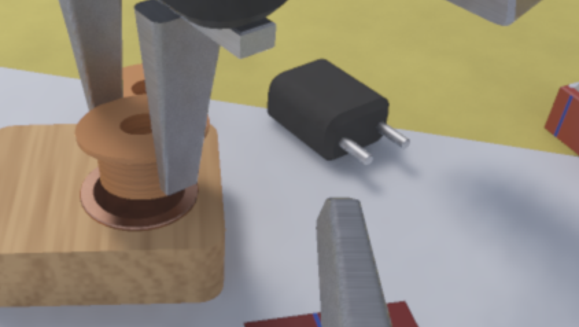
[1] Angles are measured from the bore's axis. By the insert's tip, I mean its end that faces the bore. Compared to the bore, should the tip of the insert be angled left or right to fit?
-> Left.

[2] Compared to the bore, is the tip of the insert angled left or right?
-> Right.

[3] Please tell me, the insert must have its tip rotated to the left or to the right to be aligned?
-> To the left.

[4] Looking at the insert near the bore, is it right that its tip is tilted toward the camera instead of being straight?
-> Yes

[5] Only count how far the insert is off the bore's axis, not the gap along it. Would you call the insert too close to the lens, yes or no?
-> Yes

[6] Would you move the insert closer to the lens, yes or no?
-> No

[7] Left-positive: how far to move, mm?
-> 3.2 mm
